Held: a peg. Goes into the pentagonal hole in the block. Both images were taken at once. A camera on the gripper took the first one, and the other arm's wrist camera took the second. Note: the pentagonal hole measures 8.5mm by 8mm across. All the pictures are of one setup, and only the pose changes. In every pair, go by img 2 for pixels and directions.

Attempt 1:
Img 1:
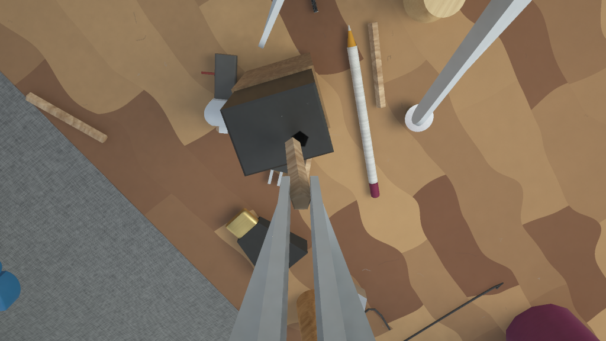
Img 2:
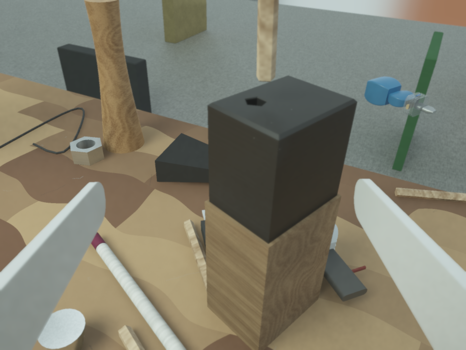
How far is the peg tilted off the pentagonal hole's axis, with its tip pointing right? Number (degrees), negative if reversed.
2
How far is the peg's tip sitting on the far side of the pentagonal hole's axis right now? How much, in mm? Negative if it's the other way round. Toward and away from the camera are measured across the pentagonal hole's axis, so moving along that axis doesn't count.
1
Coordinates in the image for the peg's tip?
(265, 78)
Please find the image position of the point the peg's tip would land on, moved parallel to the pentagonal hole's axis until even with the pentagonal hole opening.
(264, 100)
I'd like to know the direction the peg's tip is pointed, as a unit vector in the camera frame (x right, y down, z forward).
[0.02, 0.80, 0.60]
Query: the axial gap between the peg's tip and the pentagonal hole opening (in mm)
9 mm

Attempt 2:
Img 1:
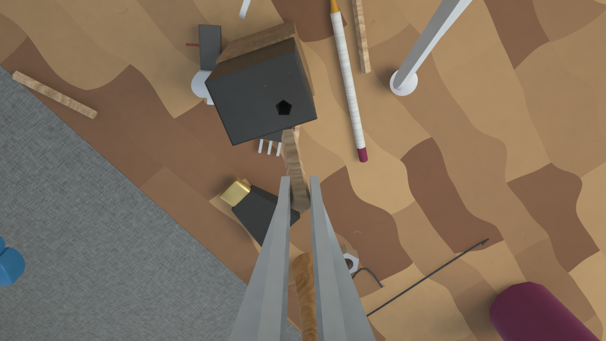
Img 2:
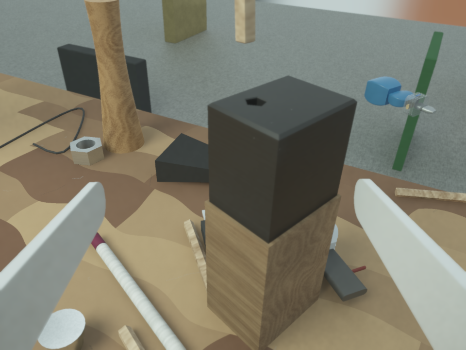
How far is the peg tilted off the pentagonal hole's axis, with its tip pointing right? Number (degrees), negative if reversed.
3
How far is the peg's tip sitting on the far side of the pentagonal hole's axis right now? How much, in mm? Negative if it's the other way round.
4
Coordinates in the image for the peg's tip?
(245, 40)
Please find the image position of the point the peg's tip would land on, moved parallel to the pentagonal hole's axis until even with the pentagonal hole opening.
(243, 96)
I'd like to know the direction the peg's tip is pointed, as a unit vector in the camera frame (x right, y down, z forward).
[0.03, 0.80, 0.60]
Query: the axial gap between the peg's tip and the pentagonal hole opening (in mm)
22 mm

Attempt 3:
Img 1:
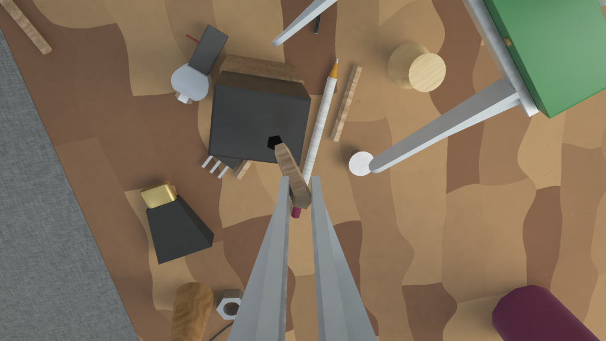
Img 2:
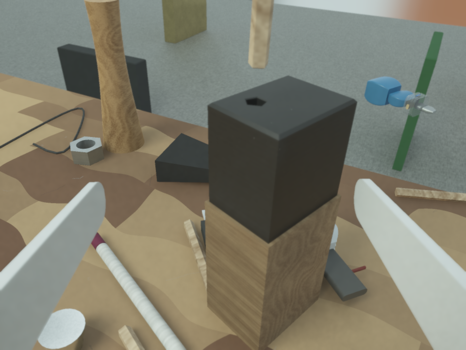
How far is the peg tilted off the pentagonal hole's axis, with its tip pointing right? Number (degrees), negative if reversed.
-1
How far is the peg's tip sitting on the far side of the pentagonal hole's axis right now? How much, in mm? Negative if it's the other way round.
-3
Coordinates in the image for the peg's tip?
(258, 65)
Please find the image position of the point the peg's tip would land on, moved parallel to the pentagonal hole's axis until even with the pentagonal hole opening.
(255, 104)
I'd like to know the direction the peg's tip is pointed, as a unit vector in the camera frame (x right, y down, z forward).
[-0.04, 0.77, 0.64]
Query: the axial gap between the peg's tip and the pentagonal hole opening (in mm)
15 mm

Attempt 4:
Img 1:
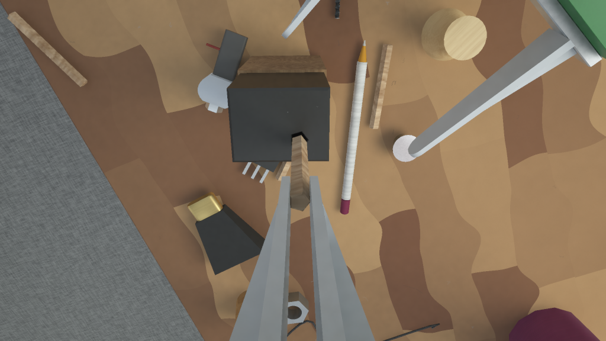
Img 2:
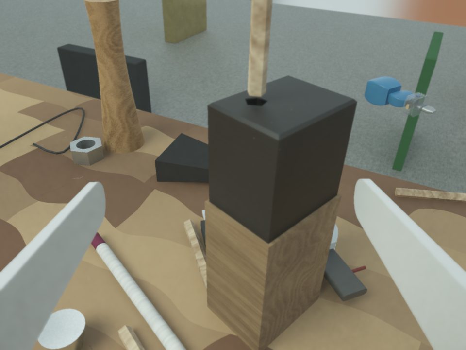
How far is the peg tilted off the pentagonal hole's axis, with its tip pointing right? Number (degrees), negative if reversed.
0
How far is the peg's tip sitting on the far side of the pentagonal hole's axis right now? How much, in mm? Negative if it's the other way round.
0
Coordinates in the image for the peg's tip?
(256, 94)
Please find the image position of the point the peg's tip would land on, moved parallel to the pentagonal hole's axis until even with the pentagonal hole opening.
(255, 101)
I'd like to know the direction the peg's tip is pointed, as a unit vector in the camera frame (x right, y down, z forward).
[-0.02, 0.82, 0.57]
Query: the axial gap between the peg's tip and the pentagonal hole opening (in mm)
3 mm

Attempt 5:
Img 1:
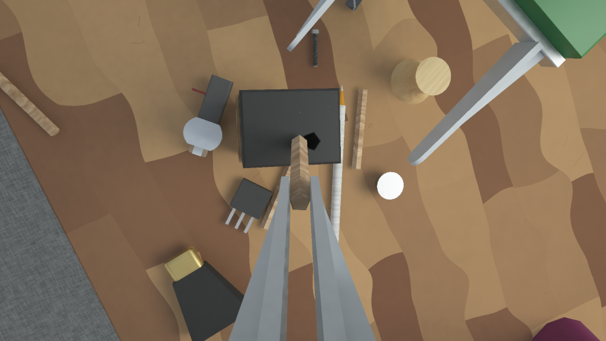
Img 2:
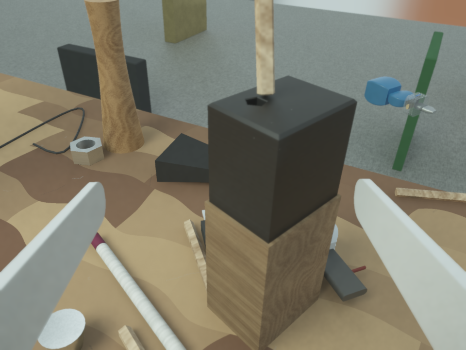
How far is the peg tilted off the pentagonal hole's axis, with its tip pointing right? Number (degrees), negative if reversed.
5
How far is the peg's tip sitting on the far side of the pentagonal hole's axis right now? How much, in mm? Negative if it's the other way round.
5
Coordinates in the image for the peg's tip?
(266, 94)
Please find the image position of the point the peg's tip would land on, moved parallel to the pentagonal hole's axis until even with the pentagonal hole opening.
(266, 97)
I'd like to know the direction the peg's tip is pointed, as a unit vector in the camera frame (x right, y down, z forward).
[0.05, 0.96, 0.29]
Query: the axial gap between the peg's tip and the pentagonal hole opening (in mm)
1 mm

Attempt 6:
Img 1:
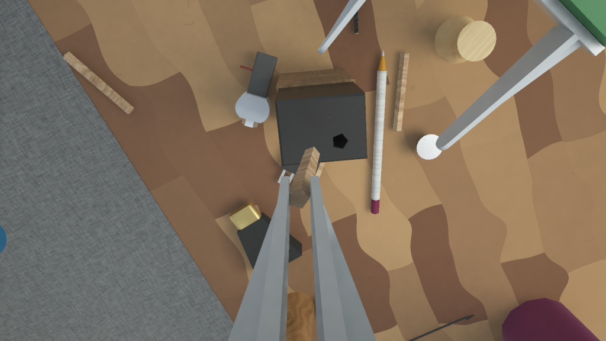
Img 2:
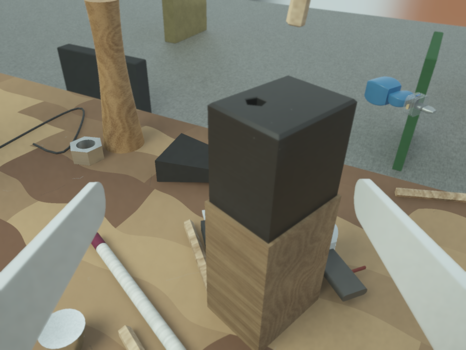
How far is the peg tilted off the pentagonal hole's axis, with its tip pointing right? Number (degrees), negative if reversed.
-7
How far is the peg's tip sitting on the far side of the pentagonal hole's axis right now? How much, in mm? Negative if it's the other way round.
10
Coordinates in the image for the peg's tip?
(294, 24)
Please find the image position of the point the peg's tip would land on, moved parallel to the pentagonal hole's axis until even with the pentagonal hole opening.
(287, 93)
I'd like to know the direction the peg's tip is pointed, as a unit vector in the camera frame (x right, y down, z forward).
[-0.15, 0.82, 0.55]
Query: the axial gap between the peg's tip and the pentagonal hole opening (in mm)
27 mm
